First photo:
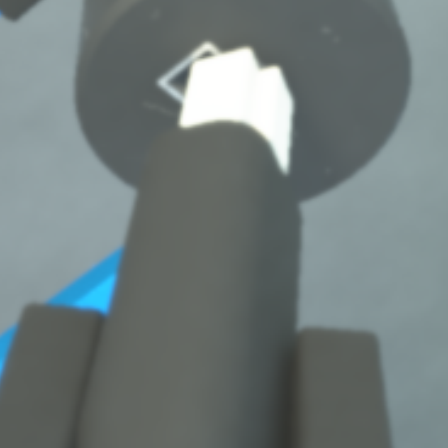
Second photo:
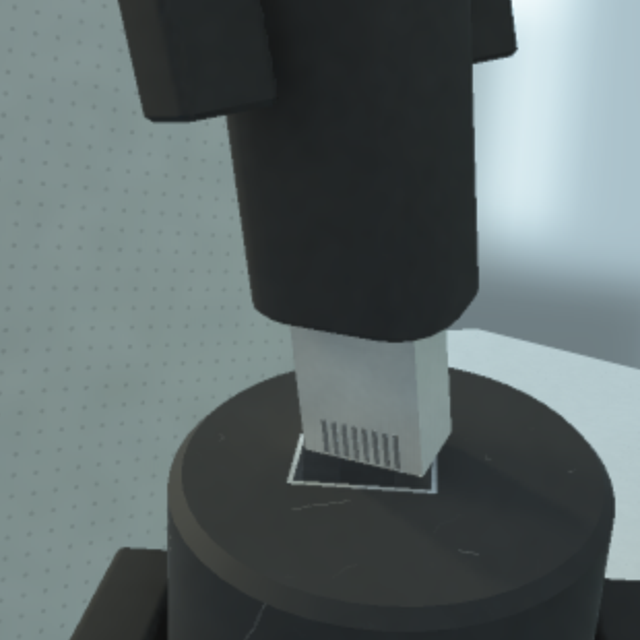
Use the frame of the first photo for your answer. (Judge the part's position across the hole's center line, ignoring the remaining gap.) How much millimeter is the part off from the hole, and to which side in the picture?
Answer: 2.1 mm to the right
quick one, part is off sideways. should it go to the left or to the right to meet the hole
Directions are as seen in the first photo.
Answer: to the left
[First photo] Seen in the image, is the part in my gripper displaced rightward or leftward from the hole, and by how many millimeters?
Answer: Rightward, 2.1 mm
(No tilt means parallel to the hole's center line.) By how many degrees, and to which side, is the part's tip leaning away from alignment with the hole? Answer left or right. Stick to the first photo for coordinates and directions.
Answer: 9 degrees, right
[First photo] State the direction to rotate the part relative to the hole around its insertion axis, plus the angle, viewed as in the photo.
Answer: counterclockwise, 22°
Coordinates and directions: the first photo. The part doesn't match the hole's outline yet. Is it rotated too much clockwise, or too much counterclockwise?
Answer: It's rotated too much clockwise.
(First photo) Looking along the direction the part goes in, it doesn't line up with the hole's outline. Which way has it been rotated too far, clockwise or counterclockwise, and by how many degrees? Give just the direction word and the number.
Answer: clockwise 22
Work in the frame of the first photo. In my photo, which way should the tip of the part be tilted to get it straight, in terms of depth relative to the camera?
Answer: Toward the camera
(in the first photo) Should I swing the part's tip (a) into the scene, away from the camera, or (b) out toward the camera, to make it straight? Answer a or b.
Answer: b
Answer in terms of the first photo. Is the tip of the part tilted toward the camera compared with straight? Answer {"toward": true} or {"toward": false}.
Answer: {"toward": false}
